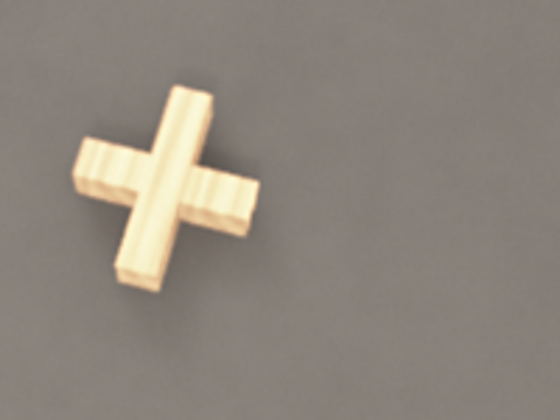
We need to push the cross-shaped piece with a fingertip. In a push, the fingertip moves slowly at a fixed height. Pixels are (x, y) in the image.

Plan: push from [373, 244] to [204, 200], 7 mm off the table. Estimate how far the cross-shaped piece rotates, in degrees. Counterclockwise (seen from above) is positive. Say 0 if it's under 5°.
0
